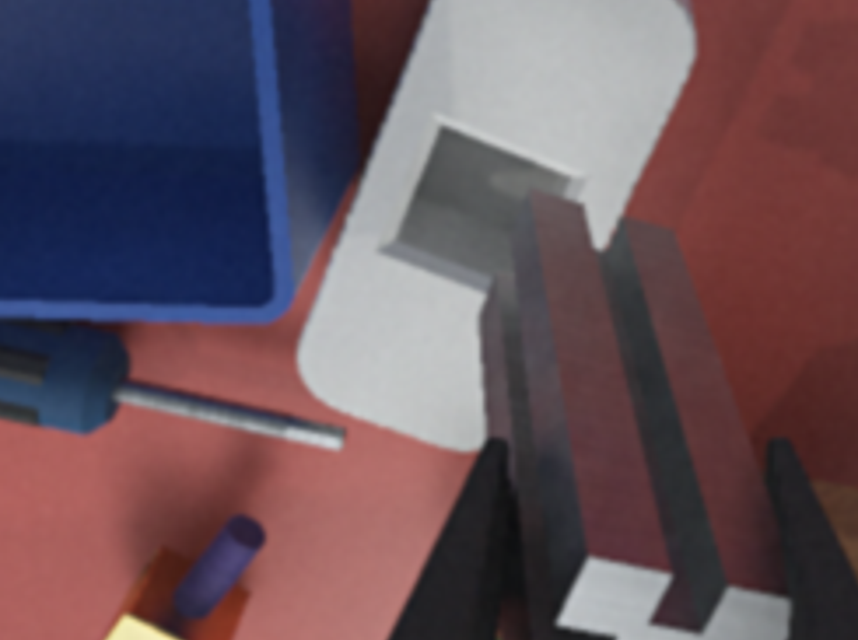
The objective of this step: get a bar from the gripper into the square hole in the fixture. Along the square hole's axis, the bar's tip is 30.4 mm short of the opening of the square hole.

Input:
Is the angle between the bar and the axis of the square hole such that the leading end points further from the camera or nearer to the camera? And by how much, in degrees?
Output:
nearer, 1 degree
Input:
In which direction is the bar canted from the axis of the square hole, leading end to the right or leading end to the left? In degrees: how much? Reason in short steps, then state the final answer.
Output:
Leading end at [575, 273]
50 mm back along its center line: [627, 530]
If it were straight, that would be at [552, 513]
The difference has a component of 77.5 px to the right
At about 10.3 px/mm, that's 77.5 / 10.3 = 7.5 mm
Its tail end leans asin(7.5 / 50) = 9° that way, so its leading end points to the left
So: left, 9 degrees
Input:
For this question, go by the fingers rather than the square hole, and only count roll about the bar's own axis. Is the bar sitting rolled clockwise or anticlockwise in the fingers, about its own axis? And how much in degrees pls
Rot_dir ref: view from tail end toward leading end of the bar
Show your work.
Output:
Across its leading end, its midline runs from [502, 253] to [645, 293]
Square in the fingers, that would run from [498, 279] to [650, 268]
So it's rolled about 22° clockwise
So: clockwise, 22 degrees
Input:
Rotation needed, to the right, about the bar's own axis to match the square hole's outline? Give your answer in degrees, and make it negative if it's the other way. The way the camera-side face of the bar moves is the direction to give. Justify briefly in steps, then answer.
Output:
Across its leading end, its midline runs from [502, 253] to [645, 293]
Matched to the square hole, that would run from [503, 251] to [644, 295]
So it's rolled about 2° to the left
So: +2
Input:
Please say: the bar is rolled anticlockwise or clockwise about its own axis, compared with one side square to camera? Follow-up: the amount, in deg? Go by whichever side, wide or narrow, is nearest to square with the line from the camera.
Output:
clockwise, 31 degrees
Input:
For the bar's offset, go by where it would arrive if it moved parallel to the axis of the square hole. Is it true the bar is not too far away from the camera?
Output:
Yes
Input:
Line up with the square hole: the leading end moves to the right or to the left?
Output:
left
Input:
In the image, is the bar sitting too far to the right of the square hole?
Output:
Yes
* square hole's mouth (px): [480, 214]
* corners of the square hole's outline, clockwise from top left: [439, 128], [571, 181], [519, 295], [391, 246]
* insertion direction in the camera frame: [0.00, -0.42, 0.91]
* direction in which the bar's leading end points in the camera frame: [-0.14, -0.46, 0.87]
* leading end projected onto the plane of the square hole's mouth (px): [583, 181]
